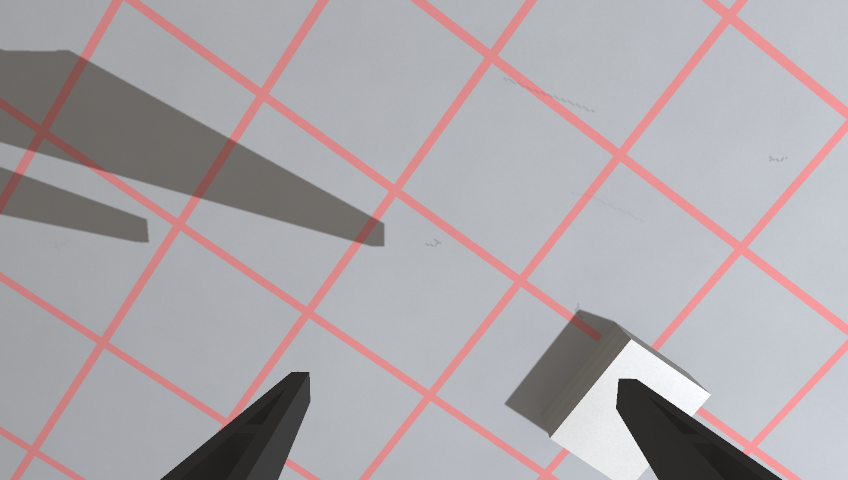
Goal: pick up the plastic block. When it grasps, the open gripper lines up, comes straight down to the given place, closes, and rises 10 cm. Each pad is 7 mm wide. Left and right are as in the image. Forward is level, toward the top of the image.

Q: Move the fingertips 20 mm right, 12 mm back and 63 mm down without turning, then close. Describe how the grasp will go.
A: A finger hits the plastic block on the way in.

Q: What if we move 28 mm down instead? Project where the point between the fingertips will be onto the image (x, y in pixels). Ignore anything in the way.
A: (458, 341)

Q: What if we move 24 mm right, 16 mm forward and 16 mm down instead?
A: (561, 299)
